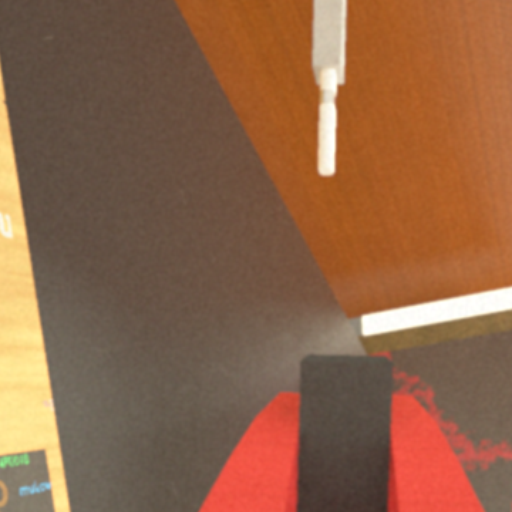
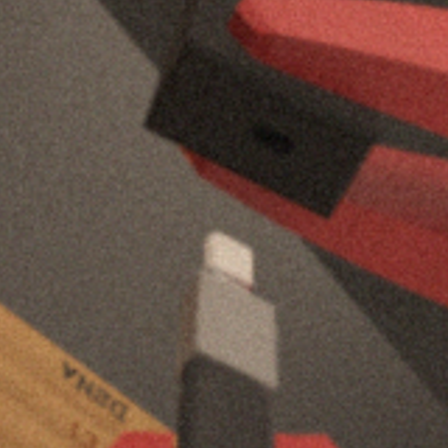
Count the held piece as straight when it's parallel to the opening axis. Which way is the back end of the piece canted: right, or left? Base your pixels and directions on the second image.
It's canted right.

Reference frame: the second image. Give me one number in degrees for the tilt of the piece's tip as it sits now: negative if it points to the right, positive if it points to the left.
+3°

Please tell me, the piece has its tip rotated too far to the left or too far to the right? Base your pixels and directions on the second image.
Too far to the left.

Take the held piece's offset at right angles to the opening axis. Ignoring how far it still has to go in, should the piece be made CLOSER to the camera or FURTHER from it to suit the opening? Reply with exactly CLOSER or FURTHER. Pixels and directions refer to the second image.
CLOSER

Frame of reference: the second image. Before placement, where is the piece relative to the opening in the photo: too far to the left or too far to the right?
It's too far to the left.
